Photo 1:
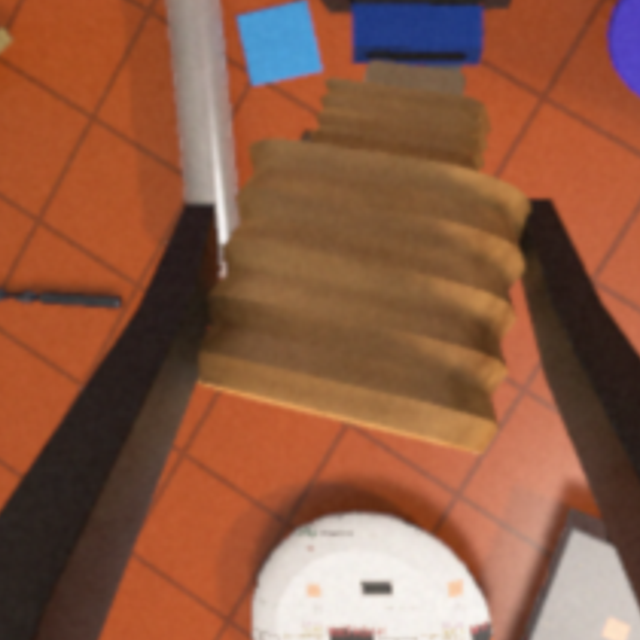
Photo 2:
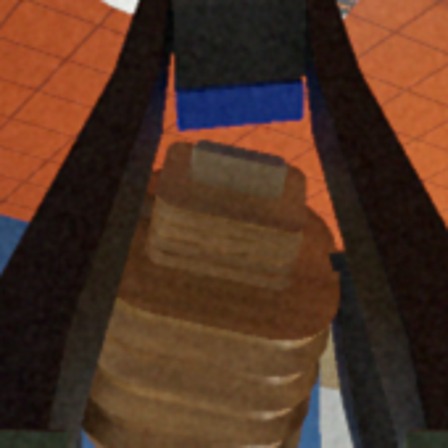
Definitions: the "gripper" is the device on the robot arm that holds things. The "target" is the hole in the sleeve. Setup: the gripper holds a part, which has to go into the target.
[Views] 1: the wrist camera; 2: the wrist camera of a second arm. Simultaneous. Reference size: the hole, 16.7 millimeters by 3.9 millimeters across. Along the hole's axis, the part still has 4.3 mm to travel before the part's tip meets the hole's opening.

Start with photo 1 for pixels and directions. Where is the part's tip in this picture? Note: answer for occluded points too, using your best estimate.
(416, 69)
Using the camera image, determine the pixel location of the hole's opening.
(416, 56)
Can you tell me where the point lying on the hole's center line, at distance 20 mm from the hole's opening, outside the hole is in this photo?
(416, 177)
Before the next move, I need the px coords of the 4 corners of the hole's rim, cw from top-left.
(365, 50), (468, 52), (466, 61), (365, 59)
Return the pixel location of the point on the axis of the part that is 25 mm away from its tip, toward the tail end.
(381, 228)
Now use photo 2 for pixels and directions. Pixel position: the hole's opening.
(238, 110)
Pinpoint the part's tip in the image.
(241, 153)
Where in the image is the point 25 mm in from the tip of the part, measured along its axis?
(213, 274)
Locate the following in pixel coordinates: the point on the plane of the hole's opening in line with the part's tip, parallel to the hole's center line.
(241, 130)
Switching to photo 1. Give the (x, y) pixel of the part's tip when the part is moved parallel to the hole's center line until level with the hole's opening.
(416, 43)
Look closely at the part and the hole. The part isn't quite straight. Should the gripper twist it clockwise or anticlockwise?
clockwise
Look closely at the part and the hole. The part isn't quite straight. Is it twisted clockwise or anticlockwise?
anticlockwise
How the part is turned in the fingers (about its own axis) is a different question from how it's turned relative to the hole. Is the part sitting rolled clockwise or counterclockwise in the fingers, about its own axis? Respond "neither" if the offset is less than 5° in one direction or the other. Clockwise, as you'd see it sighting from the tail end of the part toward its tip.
counterclockwise
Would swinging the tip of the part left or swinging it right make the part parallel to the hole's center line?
left
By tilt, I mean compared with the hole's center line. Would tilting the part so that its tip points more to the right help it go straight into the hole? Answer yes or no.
no
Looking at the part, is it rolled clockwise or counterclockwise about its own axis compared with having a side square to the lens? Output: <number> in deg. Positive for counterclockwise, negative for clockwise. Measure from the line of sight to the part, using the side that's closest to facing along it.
13.8
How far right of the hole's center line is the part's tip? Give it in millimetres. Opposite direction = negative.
0
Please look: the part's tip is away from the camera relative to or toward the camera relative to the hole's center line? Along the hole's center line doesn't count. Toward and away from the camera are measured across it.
toward
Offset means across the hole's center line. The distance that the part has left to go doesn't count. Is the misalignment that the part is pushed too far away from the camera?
No
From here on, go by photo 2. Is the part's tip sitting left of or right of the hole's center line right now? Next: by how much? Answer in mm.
1 mm right
